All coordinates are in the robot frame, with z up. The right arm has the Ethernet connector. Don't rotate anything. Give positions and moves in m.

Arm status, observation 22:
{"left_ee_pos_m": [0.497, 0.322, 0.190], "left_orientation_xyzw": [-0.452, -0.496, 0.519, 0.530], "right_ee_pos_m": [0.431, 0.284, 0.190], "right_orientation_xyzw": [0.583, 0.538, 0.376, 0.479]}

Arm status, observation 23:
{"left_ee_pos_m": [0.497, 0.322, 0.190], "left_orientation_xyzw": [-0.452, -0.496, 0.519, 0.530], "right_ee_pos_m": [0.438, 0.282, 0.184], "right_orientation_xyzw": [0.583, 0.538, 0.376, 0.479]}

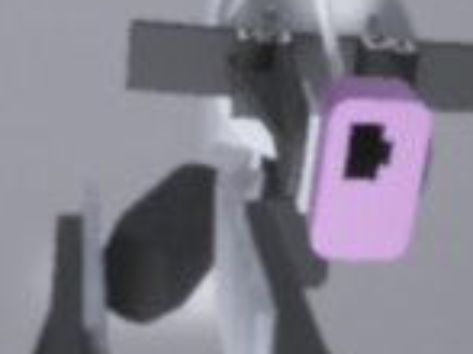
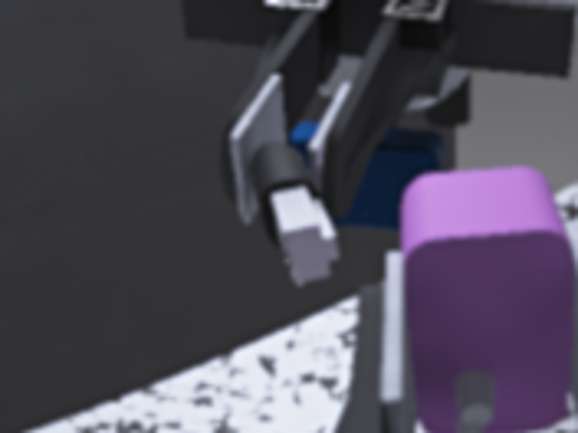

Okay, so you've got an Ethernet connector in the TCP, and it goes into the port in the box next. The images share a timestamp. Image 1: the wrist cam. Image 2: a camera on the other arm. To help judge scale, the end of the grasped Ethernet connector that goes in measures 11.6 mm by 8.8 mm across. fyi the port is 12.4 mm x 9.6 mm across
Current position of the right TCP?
[0.438, 0.282, 0.184]
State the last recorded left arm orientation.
[-0.452, -0.496, 0.519, 0.530]
